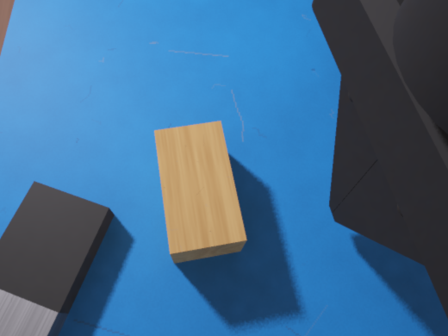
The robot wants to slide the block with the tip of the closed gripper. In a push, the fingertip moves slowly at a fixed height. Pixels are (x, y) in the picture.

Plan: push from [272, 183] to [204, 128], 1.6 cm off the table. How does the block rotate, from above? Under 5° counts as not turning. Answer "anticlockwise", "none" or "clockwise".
anticlockwise
